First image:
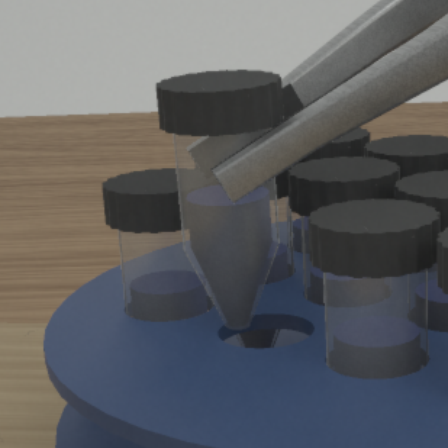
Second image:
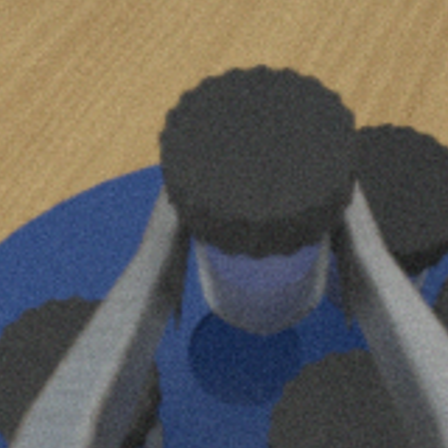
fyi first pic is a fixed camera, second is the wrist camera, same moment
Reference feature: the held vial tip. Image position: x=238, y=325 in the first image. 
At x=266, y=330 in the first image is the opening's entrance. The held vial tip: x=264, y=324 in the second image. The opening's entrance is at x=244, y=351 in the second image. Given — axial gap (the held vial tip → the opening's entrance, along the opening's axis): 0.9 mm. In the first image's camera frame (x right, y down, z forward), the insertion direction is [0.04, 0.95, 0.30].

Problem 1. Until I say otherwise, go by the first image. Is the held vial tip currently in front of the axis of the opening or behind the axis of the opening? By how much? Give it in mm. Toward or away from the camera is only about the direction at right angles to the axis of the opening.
Behind, 3.1 mm
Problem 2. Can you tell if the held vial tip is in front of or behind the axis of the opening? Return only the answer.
Behind
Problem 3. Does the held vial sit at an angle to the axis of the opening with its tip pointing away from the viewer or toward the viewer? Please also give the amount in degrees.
Away, 1°
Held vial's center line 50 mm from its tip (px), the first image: x=225, y=163
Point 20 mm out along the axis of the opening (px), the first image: x=262, y=266
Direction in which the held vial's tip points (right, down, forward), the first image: [0.05, 0.94, 0.33]
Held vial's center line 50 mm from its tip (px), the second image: x=261, y=214
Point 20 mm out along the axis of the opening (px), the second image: x=243, y=318
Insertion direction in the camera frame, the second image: [0.01, 0.53, 0.85]
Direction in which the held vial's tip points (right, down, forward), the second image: [0.03, 0.55, 0.84]
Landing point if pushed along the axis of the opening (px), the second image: x=264, y=325
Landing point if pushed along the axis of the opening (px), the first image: x=238, y=328
